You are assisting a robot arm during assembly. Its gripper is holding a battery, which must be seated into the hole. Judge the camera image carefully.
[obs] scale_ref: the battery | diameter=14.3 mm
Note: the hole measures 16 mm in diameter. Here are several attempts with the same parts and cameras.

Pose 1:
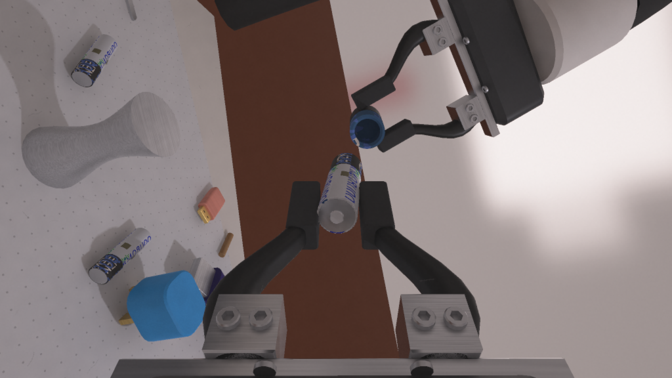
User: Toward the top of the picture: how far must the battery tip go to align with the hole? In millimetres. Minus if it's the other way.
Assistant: 0.3
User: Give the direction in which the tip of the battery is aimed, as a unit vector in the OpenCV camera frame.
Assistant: [0.09, -0.39, 0.92]

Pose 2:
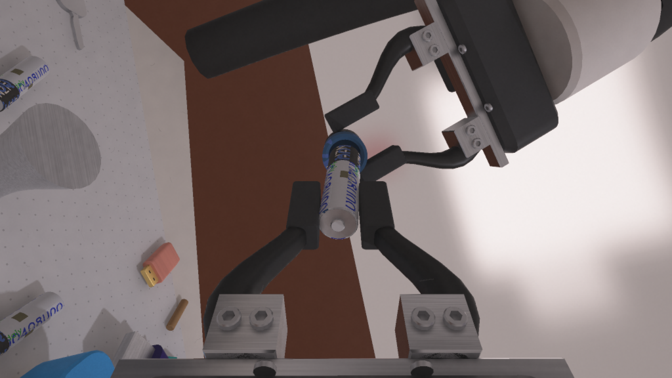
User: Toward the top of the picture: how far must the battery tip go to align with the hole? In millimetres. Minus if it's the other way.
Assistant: -0.2
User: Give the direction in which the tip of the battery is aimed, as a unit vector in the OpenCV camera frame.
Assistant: [0.07, -0.52, 0.85]

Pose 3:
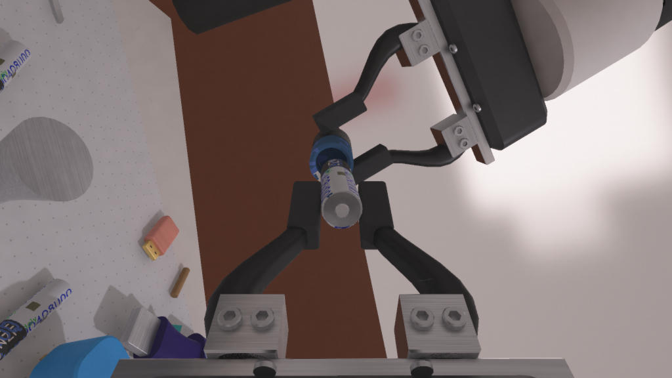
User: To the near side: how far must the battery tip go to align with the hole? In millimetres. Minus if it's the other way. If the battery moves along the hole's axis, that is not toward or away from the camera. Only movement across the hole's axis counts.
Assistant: 1.2
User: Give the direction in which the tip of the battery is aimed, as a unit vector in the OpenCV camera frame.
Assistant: [-0.05, -0.28, 0.96]

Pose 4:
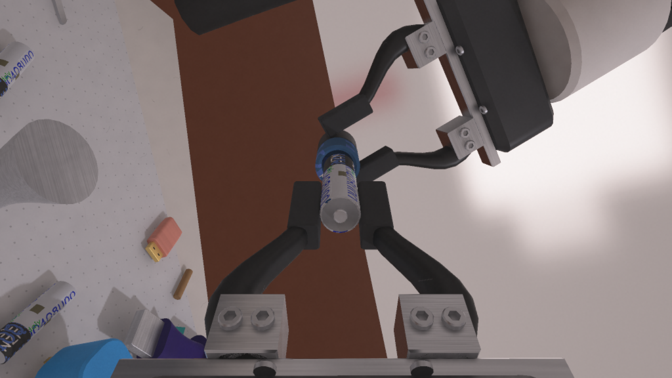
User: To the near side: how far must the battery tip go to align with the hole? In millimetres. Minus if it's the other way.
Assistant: -2.2
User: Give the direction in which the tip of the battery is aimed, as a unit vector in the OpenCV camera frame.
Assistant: [-0.01, -0.37, 0.93]

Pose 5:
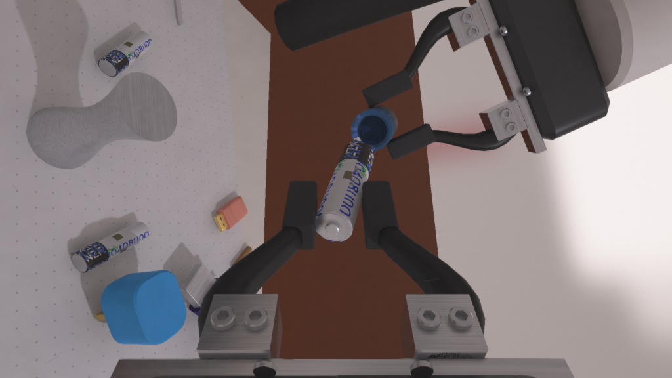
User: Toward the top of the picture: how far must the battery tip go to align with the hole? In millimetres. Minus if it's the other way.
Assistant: 6.4
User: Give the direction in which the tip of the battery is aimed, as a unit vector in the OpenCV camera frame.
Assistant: [0.23, -0.59, 0.78]

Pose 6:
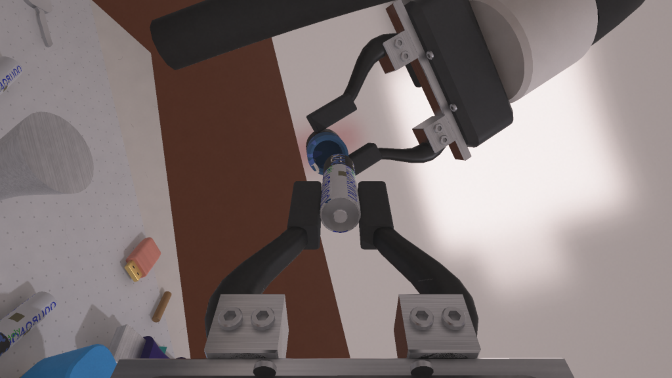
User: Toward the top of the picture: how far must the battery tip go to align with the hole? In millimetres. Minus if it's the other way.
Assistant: 1.3
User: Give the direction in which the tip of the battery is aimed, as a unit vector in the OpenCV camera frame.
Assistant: [-0.01, -0.37, 0.93]
